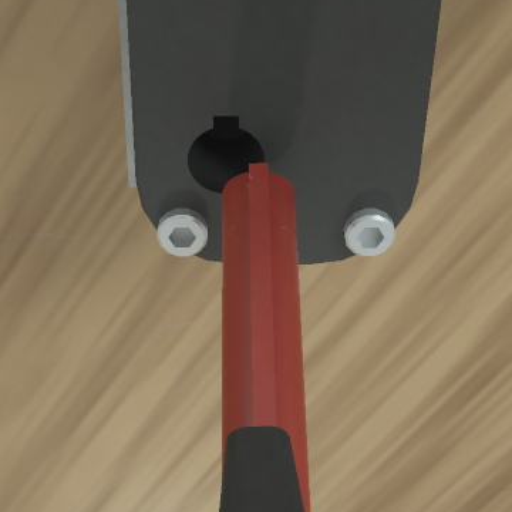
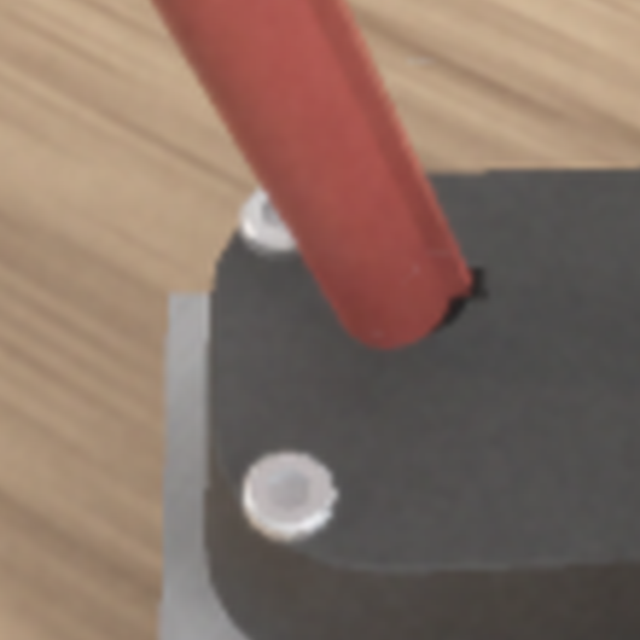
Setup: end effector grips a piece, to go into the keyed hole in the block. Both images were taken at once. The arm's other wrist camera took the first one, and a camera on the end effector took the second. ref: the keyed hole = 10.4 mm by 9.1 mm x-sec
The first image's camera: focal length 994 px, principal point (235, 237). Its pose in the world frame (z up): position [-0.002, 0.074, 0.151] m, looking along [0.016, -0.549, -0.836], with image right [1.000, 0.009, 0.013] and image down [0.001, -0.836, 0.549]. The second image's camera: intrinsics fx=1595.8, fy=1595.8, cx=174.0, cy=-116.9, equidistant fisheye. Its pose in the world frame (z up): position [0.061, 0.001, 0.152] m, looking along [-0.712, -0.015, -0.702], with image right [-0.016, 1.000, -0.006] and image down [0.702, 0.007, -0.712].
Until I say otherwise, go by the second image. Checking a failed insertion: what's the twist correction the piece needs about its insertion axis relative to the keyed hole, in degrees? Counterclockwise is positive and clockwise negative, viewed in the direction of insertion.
-2°
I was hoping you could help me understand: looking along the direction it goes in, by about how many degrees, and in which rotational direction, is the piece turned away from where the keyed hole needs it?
2° counterclockwise
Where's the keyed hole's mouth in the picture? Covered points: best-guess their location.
(410, 284)
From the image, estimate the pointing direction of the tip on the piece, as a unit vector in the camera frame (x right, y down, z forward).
[0.36, 0.67, 0.65]
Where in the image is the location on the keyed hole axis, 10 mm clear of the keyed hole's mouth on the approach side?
(425, 211)
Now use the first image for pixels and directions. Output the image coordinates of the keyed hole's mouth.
(226, 160)
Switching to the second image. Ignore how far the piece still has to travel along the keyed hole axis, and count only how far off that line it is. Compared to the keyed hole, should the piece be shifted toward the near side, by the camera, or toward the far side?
Toward the far side, 4.1 mm.
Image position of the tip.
(394, 296)
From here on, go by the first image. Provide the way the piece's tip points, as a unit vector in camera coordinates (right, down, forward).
[0.00, -0.81, 0.59]
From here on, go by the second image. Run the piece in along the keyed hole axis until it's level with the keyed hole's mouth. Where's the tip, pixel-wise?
(388, 327)
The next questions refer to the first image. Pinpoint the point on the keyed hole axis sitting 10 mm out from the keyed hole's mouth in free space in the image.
(226, 205)
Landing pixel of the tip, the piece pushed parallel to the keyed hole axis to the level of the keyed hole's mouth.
(257, 174)
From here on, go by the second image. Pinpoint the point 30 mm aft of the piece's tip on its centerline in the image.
(261, 47)
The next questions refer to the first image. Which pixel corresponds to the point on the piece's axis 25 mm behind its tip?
(263, 389)
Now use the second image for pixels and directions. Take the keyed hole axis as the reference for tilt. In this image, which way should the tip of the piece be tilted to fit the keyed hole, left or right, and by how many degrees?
Left, 20 degrees
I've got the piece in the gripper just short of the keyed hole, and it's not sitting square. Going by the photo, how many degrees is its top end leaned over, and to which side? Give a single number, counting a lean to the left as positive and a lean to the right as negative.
20°
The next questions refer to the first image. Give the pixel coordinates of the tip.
(258, 194)
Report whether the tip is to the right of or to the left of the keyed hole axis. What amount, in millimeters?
Right, 3.6 mm
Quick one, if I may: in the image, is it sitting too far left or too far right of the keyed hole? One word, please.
right
